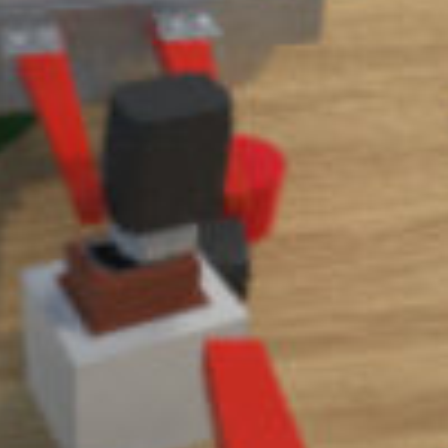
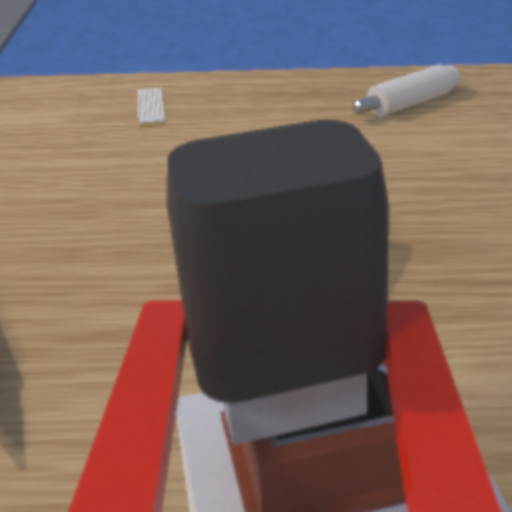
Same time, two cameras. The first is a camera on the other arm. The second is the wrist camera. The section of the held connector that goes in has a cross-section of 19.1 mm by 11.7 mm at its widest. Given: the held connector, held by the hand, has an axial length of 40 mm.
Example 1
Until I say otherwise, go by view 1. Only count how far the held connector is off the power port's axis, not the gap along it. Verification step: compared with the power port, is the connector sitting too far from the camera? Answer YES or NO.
YES
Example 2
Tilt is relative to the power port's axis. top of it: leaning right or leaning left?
right
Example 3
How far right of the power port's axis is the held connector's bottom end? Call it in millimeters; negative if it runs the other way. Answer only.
5.8
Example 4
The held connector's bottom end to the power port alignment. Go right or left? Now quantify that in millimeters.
5.8 mm left
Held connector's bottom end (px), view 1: (157, 242)
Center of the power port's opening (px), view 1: (132, 250)
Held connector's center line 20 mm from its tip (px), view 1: (164, 171)
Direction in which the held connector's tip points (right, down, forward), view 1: [-0.01, 0.79, 0.61]
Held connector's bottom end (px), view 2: (290, 401)
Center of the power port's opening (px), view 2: (332, 395)
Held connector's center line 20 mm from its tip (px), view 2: (282, 290)
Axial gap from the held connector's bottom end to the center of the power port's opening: 0.6 mm
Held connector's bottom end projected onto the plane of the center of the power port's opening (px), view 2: (290, 403)
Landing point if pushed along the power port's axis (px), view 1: (157, 244)
